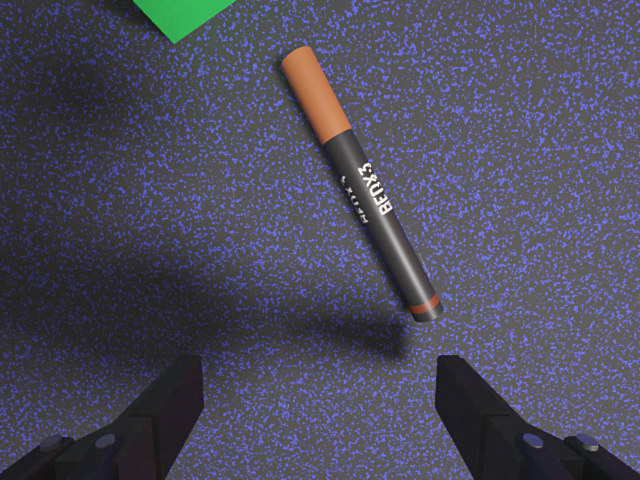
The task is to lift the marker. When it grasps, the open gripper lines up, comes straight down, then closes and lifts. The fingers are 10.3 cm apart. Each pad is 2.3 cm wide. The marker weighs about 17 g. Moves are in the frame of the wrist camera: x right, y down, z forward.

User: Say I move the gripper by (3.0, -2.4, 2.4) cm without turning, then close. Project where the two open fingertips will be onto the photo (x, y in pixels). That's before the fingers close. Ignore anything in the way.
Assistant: (278, 314) and (475, 313)

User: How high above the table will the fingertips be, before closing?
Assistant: 0.7 cm

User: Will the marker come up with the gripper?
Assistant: Yes
